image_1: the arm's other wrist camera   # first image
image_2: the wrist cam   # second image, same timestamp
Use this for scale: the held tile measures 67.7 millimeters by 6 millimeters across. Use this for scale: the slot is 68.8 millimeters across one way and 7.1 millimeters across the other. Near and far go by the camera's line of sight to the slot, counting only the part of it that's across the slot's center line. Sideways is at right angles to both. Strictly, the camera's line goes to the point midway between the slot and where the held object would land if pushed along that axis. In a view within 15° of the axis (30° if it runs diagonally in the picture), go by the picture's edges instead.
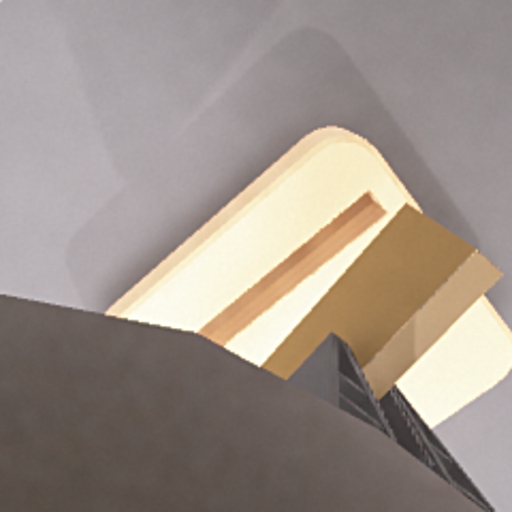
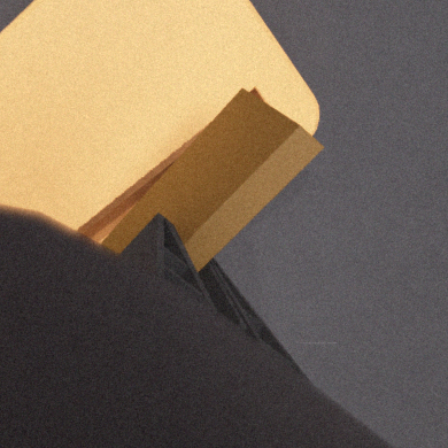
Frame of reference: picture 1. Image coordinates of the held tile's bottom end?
[299, 341]
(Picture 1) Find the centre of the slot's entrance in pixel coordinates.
[260, 297]
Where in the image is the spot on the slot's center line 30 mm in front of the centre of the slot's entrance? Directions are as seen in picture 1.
[270, 342]
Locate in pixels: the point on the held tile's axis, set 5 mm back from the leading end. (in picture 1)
[303, 349]
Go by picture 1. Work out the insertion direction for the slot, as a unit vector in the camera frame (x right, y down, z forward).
[0.02, -0.43, 0.90]
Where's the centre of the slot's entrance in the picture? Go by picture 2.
[157, 181]
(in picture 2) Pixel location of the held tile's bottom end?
[147, 208]
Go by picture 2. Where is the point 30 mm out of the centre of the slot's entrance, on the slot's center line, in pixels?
[177, 219]
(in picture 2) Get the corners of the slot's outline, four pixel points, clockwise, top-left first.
[54, 248], [255, 87], [269, 108], [70, 264]
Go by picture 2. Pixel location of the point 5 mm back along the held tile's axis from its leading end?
[150, 216]
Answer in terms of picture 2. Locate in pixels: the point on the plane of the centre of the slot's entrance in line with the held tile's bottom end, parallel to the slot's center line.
[133, 177]
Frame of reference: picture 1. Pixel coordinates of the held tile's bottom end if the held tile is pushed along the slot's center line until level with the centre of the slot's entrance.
[287, 302]
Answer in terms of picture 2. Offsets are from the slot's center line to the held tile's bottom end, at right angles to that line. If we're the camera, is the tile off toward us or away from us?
toward us
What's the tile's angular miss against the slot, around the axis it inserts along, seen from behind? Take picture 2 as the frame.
10 degrees counterclockwise
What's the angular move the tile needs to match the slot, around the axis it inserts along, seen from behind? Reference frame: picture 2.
10 degrees clockwise
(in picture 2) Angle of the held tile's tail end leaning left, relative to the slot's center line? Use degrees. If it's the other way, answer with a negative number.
+1
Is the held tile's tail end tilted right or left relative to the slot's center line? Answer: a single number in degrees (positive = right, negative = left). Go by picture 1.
+2
